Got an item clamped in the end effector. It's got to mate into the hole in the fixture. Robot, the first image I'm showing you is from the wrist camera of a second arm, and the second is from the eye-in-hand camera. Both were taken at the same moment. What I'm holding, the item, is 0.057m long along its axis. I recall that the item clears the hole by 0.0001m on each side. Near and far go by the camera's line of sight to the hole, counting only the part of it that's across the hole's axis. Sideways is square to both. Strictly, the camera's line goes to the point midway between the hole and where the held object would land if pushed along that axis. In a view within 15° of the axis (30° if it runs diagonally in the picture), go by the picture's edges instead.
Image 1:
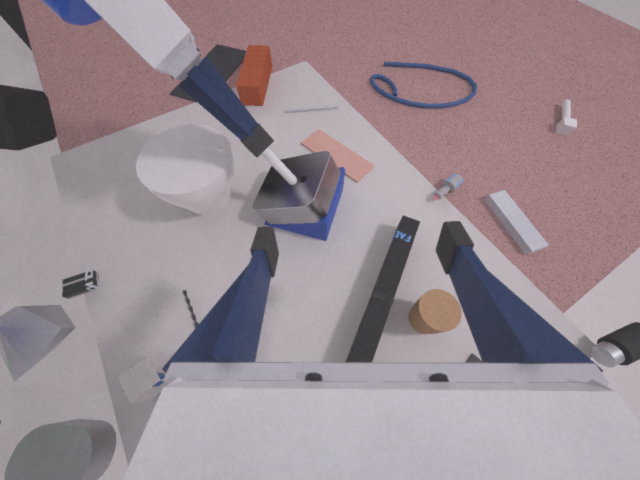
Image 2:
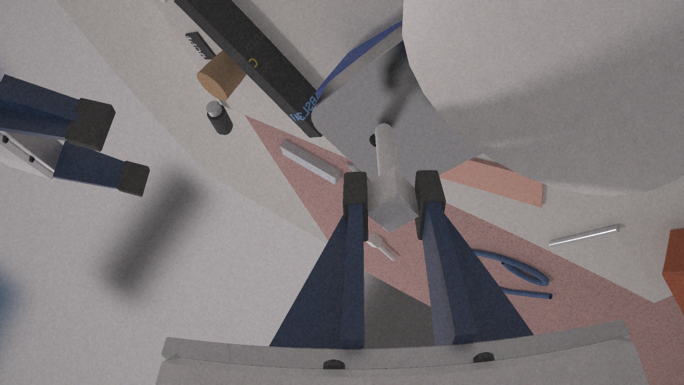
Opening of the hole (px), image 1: (303, 179)
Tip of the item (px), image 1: (295, 183)
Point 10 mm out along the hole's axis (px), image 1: (297, 171)
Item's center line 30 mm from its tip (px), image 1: (272, 159)
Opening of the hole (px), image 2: (378, 140)
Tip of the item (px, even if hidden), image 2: (383, 127)
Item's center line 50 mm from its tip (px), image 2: (391, 200)
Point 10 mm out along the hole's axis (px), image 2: (374, 153)
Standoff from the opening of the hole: 0.3 mm
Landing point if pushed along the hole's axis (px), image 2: (383, 127)
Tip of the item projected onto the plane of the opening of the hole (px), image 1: (295, 183)
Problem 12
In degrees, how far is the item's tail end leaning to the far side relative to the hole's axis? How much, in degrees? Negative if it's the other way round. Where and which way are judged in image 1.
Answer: +11.7
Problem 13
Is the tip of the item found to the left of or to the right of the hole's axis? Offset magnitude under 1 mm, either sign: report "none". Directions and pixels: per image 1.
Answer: Left
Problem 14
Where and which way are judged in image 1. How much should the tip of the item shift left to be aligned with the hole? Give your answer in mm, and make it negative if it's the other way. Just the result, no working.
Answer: -8.0
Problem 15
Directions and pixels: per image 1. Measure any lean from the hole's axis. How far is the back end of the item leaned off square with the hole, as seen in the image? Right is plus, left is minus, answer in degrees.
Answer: -4.9°
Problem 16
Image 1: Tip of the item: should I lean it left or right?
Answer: Left.
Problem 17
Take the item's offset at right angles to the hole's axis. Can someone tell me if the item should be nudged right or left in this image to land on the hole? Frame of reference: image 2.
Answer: It should be nudged left.
